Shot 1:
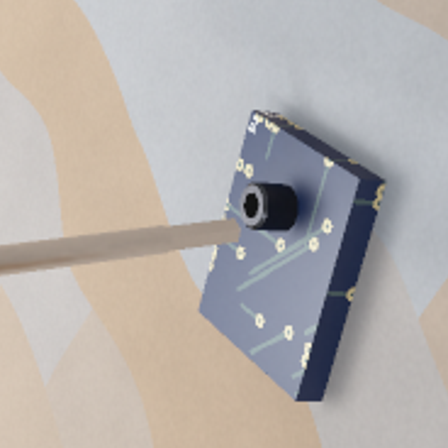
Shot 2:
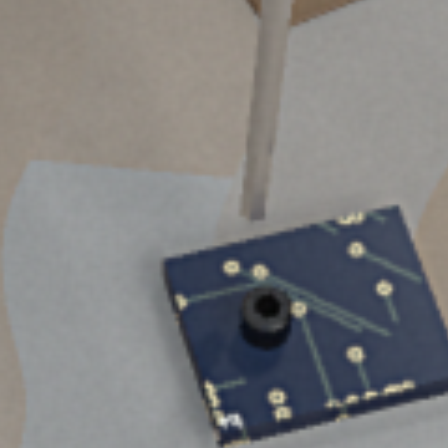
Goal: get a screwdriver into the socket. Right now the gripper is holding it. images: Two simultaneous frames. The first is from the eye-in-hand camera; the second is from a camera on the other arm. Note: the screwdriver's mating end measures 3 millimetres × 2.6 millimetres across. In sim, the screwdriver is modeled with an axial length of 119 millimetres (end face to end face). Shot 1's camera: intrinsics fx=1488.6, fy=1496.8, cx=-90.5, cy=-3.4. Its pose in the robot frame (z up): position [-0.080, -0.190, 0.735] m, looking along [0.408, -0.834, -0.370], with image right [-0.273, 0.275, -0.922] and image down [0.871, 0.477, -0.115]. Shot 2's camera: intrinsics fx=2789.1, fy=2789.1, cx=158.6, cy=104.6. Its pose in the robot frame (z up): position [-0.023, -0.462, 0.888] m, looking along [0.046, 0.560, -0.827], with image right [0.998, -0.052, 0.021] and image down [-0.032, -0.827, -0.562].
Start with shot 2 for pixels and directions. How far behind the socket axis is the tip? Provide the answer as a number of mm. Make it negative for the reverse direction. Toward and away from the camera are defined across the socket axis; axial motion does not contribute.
7.0
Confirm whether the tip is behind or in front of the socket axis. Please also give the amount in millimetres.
behind, 7.0 mm
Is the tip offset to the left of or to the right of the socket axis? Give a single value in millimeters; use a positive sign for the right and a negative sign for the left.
-2.5
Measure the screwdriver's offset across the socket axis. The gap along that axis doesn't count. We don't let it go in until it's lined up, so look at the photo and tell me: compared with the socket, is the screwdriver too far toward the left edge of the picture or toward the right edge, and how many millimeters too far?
Toward the left edge, 2.5 mm
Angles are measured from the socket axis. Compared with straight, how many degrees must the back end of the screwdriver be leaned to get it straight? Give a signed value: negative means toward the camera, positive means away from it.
-11°
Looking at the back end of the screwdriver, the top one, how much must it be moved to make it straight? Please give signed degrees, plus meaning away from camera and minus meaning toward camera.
-11°
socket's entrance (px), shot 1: [251, 205]
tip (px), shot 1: [232, 230]
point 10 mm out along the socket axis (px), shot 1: [178, 199]
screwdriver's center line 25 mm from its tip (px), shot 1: [49, 254]
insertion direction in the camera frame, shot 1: [0.92, 0.12, 0.37]
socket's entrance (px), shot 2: [267, 306]
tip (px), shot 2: [253, 213]
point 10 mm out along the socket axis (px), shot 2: [272, 257]
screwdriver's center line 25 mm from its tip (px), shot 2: [272, 41]
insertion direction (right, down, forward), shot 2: [-0.02, 0.56, 0.83]
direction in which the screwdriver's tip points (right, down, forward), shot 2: [-0.05, 0.71, 0.70]
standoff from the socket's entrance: 7.1 mm
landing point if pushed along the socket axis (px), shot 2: [249, 248]
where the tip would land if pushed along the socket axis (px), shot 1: [285, 234]
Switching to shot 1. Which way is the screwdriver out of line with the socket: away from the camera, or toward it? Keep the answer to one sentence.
It is out of line toward the camera.
